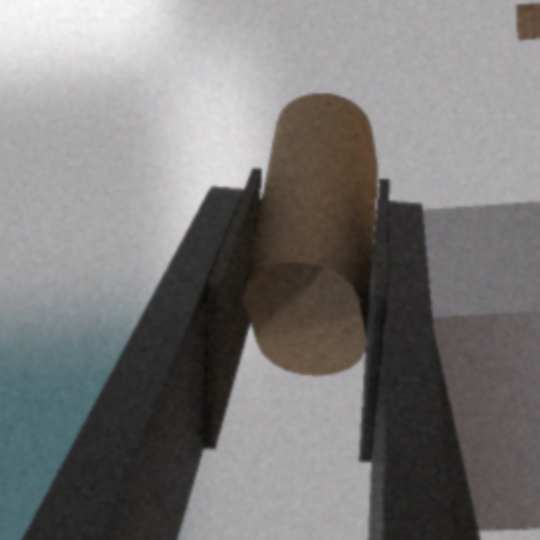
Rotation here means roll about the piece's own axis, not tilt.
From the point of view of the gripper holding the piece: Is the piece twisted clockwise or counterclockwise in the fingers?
Counterclockwise
